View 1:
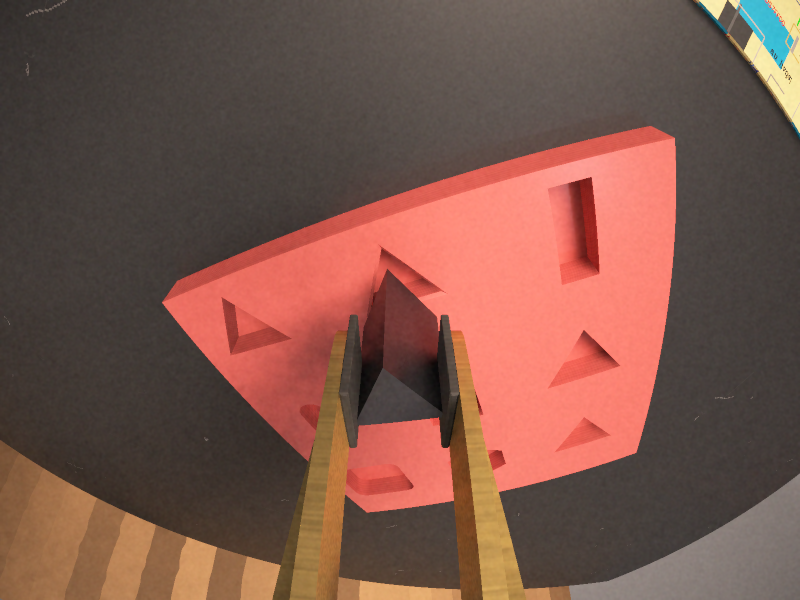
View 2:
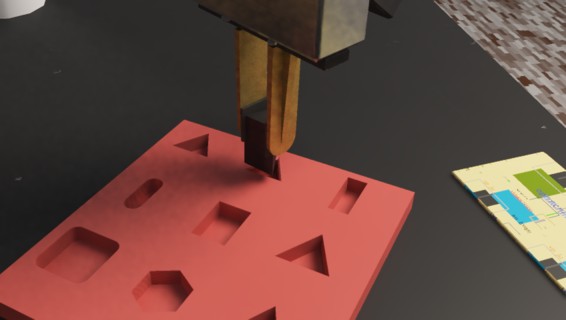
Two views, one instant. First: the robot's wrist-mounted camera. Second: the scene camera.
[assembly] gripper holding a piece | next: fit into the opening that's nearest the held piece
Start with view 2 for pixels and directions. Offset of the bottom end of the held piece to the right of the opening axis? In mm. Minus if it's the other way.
-2.4
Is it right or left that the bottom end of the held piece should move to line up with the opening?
right
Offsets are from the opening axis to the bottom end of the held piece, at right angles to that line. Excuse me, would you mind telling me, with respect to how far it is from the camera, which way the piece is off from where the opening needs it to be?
Too near the camera
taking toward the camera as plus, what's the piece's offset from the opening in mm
+1.6 mm
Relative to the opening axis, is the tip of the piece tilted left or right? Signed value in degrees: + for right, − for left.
0
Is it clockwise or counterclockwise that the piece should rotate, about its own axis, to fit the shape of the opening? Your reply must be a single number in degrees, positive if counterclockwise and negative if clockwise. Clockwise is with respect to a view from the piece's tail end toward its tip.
+10
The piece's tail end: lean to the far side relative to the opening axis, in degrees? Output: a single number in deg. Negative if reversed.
0
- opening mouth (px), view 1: [397, 286]
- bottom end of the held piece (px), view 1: [396, 305]
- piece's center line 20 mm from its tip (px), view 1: [395, 361]
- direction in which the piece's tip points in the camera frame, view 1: [0.00, -0.61, 0.80]
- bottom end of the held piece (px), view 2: [264, 164]
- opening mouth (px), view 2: [268, 168]
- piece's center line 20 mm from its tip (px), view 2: [264, 135]
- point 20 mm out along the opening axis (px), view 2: [269, 140]
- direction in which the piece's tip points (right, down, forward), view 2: [-0.03, 0.80, 0.59]
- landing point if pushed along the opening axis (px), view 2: [264, 170]
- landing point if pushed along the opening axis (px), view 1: [396, 295]
